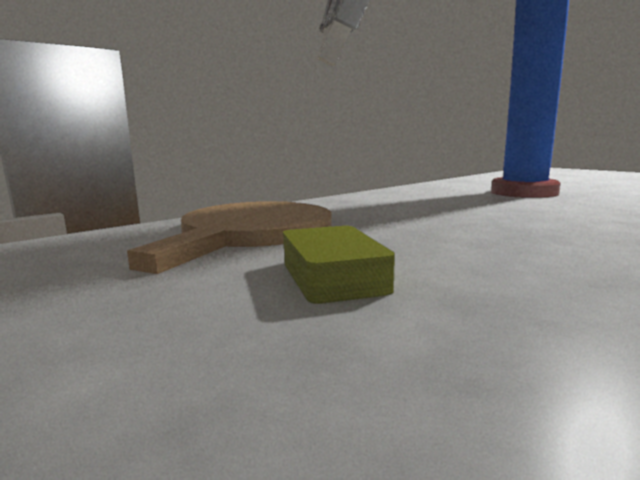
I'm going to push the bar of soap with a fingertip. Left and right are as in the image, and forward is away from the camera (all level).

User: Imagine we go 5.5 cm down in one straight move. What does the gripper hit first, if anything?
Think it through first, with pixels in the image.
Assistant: Path of the gripper's tip: (325, 61) to (326, 130)
Height above the table: 14.7 cm to 9.2 cm
Nothing is in the way.
Answer: Nothing
